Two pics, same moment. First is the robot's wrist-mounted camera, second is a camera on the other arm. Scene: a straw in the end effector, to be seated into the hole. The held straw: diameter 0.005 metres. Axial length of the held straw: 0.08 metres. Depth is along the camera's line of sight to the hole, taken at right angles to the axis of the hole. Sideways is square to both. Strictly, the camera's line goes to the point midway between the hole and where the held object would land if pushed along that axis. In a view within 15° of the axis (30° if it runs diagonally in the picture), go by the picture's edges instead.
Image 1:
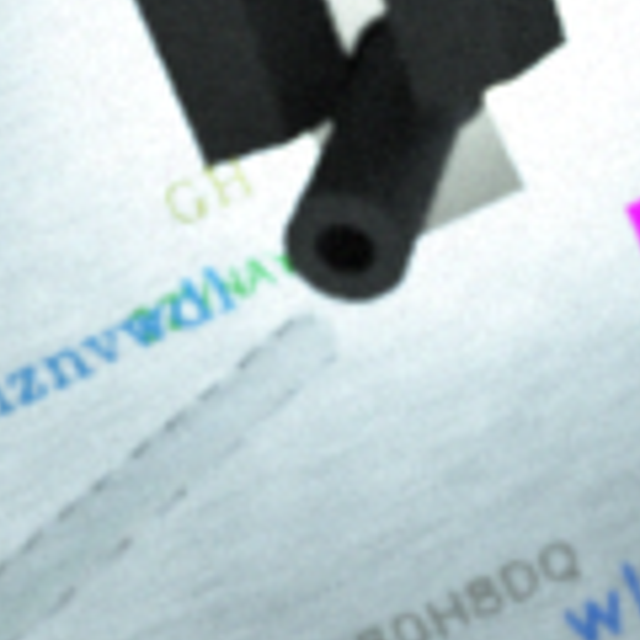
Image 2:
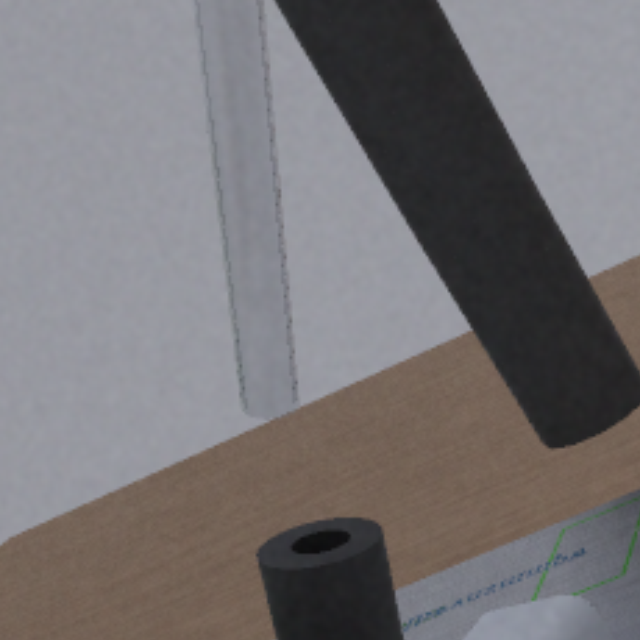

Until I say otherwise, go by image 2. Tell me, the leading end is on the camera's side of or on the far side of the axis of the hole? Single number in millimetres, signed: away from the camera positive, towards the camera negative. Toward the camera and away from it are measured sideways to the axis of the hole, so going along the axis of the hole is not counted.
-0.3
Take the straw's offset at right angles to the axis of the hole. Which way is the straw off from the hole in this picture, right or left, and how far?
Left, 1.8 mm
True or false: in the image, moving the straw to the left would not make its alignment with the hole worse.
False
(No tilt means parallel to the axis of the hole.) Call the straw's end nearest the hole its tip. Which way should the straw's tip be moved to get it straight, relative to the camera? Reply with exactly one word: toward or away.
toward
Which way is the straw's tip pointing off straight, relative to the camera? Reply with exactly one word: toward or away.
away
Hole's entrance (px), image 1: x=345, y=249
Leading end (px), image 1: x=312, y=338
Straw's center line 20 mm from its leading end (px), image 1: x=174, y=459
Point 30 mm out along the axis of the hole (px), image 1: x=255, y=467
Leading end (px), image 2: x=270, y=405
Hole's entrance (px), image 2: x=320, y=541
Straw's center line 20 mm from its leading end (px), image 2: x=250, y=212
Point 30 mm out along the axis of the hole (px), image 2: x=257, y=250
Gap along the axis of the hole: 15.2 mm
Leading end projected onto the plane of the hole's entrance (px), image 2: x=301, y=547
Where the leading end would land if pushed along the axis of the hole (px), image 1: x=354, y=236
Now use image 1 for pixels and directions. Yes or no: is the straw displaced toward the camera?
Yes
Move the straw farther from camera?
Yes
